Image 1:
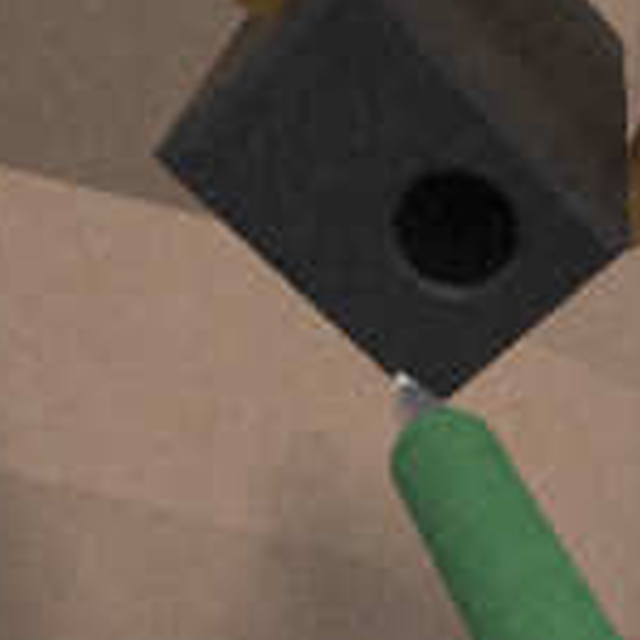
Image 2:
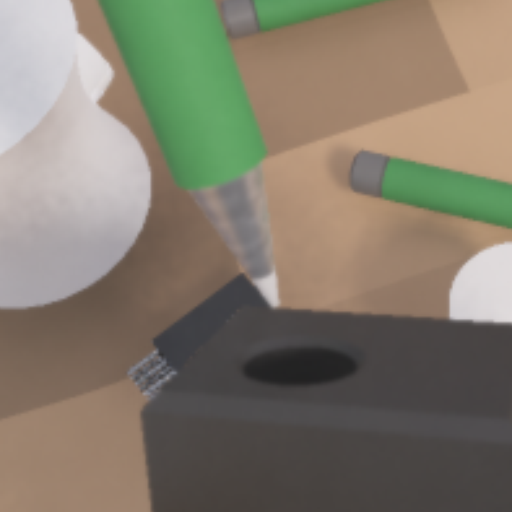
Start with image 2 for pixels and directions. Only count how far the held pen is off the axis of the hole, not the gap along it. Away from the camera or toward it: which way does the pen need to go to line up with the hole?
toward
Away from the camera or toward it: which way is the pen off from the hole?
away
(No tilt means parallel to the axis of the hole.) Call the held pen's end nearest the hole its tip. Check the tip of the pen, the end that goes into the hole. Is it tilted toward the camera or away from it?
Away from it
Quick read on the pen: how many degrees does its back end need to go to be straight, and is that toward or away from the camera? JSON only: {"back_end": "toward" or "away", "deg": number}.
{"back_end": "away", "deg": 10}
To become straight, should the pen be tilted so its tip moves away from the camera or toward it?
It should be tilted so its tip moves toward the camera.
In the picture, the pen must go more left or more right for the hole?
More right
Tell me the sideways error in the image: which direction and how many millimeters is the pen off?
Left, 2 mm
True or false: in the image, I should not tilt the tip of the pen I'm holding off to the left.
False
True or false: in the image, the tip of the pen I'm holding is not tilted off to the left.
True
